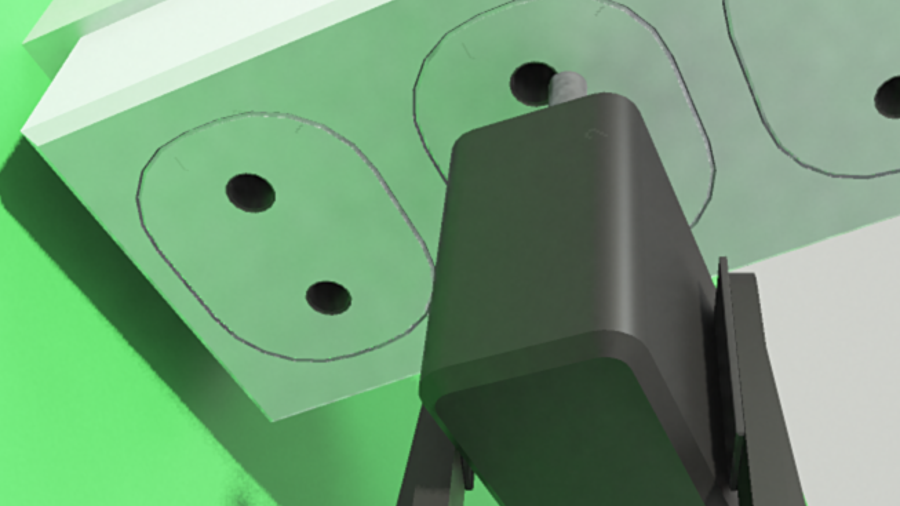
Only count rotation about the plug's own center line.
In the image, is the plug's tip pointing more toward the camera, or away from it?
Away
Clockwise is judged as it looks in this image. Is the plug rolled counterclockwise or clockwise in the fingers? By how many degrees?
Counterclockwise, 20 degrees
